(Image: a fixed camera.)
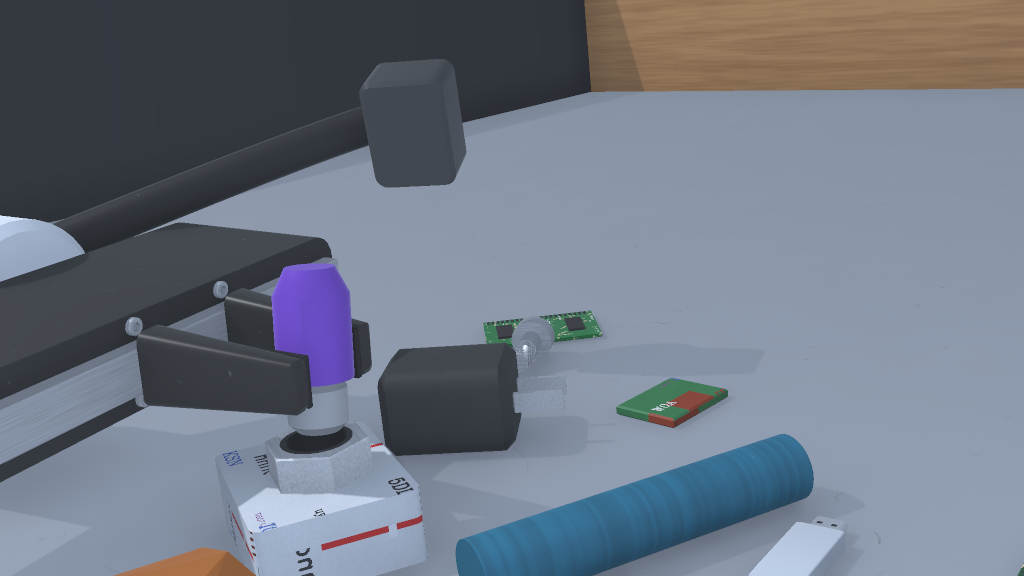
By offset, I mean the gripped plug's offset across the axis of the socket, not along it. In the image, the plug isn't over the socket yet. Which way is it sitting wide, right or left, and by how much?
Right, 1.1 mm
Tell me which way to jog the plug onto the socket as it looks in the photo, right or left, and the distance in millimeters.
Left, 1.1 millimeters
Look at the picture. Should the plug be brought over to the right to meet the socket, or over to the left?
left
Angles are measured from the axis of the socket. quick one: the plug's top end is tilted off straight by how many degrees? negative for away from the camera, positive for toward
-6°
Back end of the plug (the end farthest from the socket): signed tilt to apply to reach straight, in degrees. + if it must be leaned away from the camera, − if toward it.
-6°
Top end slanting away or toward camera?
away
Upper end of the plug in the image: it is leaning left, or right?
right
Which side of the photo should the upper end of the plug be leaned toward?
The left.
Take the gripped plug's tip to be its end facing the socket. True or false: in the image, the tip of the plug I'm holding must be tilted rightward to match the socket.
True
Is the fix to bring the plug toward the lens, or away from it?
Toward the lens, 1.1 mm.
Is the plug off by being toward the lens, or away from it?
Away from the lens, 1.1 mm.
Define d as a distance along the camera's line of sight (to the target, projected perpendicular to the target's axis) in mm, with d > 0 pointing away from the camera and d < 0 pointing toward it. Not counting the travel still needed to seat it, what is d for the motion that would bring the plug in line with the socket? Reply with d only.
-1.1
